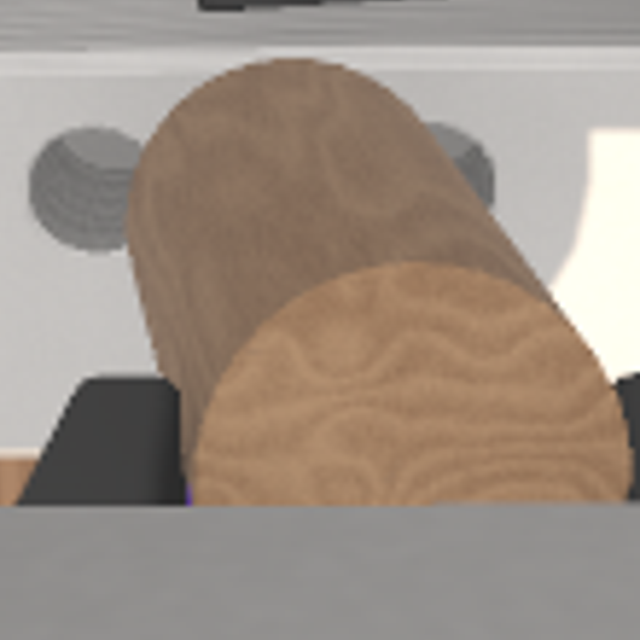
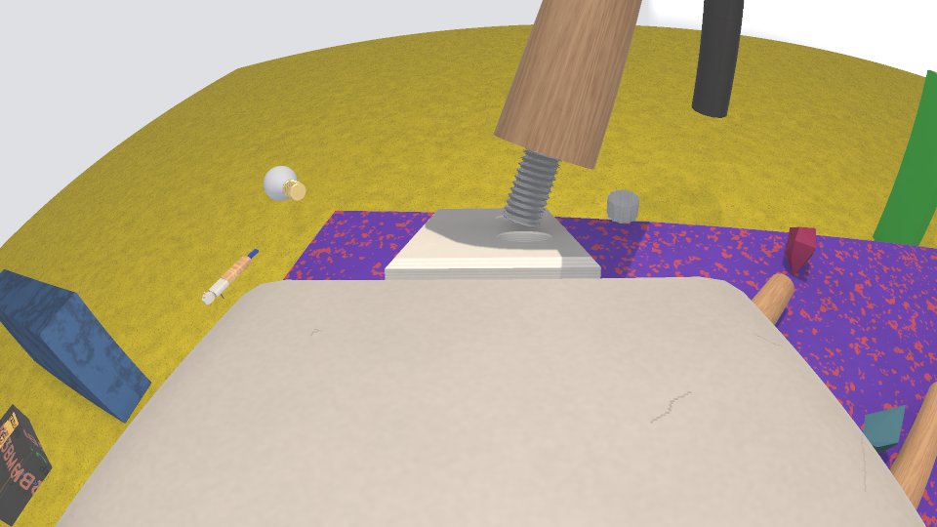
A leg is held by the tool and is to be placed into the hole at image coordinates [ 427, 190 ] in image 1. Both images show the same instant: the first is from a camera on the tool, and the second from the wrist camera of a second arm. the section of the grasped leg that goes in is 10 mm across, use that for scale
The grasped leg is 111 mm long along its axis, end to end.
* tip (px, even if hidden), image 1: [280, 199]
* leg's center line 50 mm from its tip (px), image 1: [318, 280]
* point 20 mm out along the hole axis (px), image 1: [430, 297]
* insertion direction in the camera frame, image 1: [0.04, -0.48, 0.88]
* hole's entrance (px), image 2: [524, 236]
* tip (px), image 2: [520, 220]
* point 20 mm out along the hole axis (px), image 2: [523, 143]
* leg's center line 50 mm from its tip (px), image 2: [585, 24]
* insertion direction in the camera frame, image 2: [0.02, 0.97, 0.25]
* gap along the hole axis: 1.6 mm
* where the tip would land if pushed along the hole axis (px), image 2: [520, 226]
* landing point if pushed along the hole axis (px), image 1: [281, 191]
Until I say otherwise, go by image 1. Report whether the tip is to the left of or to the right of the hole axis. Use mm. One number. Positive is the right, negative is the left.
-12.1
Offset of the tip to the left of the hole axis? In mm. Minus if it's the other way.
12.1
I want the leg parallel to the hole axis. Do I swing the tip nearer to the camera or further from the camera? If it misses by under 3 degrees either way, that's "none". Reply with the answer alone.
nearer
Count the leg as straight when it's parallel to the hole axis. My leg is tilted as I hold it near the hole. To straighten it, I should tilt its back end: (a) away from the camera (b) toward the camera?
a
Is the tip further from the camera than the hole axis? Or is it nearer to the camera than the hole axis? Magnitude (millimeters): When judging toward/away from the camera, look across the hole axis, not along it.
further, 0.7 mm
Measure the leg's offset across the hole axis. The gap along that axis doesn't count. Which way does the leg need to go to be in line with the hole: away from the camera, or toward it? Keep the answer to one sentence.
It needs to go toward the camera.
